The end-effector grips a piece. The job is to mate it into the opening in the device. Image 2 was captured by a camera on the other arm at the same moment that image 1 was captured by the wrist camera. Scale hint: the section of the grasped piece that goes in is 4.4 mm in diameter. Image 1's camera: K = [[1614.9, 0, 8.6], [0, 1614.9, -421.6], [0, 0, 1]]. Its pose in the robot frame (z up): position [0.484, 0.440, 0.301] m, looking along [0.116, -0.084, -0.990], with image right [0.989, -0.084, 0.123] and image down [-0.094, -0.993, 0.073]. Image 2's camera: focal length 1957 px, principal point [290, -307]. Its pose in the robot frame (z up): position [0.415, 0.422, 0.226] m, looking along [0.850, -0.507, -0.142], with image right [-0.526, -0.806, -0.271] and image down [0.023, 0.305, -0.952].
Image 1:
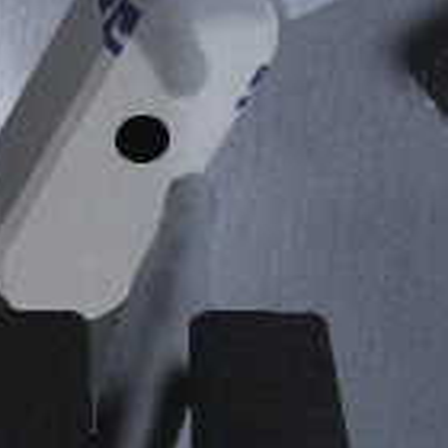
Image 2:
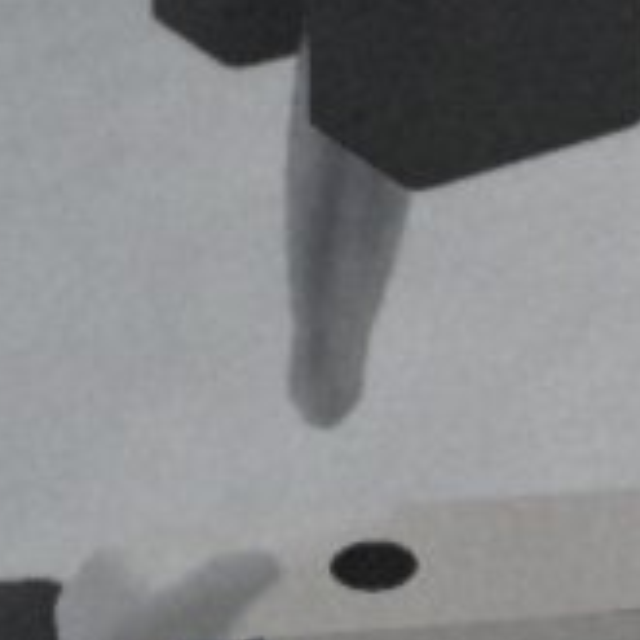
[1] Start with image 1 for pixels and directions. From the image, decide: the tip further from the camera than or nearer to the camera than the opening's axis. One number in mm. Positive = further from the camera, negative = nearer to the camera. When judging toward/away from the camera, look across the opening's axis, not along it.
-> -0.1

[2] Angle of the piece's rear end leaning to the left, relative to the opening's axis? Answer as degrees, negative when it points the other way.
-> 16

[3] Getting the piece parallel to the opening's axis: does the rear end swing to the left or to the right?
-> right
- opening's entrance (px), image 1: [142, 139]
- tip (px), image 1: [195, 185]
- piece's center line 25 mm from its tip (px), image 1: [143, 402]
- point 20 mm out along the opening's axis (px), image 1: [167, 292]
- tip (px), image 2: [321, 413]
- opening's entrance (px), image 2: [373, 565]
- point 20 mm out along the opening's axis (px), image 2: [356, 228]
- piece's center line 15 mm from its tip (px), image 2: [347, 196]
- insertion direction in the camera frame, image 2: [0.05, 0.99, 0.15]
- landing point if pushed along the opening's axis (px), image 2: [328, 537]
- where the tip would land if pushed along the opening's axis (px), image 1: [184, 131]

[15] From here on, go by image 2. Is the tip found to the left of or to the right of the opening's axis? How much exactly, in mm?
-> left, 2.5 mm

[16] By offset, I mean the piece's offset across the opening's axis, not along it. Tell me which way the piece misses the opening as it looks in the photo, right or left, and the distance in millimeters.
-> Left, 2.5 millimeters
